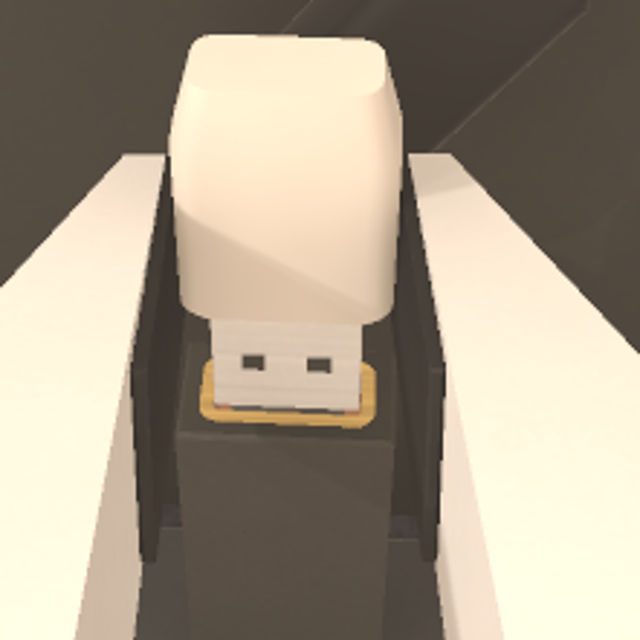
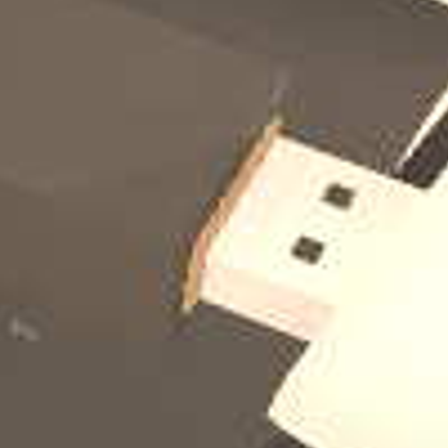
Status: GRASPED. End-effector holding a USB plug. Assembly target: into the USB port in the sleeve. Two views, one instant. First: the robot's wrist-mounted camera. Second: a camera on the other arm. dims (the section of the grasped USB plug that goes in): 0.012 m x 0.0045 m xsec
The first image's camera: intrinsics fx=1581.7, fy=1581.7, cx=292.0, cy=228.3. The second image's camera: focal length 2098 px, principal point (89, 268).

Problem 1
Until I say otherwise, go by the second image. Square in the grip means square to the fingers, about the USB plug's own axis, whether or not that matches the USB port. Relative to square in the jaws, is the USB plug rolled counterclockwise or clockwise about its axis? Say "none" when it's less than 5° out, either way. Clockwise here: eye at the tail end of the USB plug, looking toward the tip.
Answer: none
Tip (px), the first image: (288, 388)
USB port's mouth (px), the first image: (288, 391)
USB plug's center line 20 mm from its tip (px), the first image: (287, 214)
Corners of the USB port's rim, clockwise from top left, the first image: (217, 366), (362, 372), (360, 416), (212, 409)
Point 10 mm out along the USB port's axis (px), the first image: (287, 309)
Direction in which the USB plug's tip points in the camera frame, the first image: [0.00, 0.72, 0.69]
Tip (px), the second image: (237, 215)
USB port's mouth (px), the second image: (232, 213)
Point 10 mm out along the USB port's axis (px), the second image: (375, 269)
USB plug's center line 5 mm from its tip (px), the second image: (308, 242)
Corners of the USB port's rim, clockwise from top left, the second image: (273, 128), (264, 178), (190, 300), (197, 250)
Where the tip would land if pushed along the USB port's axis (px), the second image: (232, 213)
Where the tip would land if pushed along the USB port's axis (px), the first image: (288, 391)
